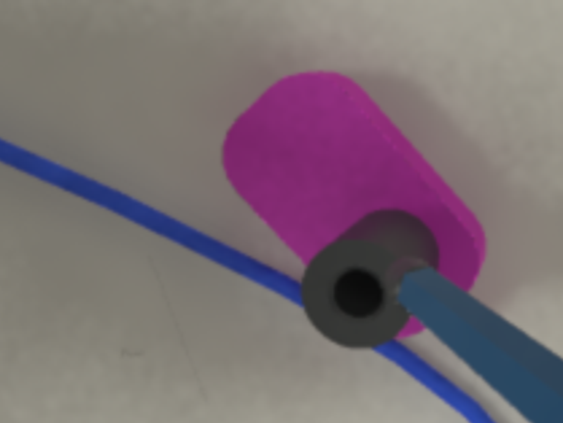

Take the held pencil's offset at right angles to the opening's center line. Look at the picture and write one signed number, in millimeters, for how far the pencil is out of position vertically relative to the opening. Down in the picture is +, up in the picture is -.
-7.0 mm
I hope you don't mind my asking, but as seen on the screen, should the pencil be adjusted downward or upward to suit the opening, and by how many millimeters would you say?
Downward, 7.0 mm
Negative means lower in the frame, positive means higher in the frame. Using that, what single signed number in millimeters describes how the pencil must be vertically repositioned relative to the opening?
-7.0 mm
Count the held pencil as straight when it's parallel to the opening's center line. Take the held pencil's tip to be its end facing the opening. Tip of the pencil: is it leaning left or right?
Left.
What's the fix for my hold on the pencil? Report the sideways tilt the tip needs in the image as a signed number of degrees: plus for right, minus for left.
21°
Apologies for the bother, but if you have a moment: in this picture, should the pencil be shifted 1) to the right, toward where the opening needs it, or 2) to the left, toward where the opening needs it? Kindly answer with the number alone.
2
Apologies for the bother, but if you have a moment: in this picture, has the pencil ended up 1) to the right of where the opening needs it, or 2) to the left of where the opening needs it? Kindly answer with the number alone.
1
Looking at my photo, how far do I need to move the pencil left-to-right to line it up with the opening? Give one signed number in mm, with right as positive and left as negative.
-12.9 mm
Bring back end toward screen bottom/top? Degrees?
Toward screen bottom, 2°
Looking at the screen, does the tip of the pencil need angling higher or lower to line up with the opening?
Higher
